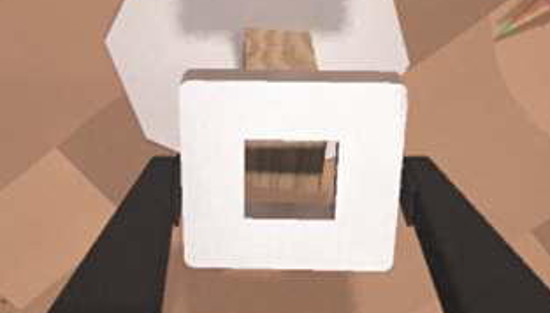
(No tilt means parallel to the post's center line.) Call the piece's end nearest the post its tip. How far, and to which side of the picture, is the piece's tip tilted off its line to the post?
2° to the right

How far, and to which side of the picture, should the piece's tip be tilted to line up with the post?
2° to the left

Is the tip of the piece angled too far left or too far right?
Too far right

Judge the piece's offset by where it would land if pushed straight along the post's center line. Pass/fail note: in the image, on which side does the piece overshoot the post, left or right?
Right

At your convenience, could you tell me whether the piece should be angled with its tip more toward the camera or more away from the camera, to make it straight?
Toward

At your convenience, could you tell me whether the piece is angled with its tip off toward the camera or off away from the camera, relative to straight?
Away

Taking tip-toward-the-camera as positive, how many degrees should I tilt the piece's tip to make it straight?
2 degrees

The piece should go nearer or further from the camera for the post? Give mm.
Further, 5.2 mm.

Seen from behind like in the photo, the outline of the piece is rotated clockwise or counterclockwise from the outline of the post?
counterclockwise

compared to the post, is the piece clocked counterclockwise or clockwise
counterclockwise
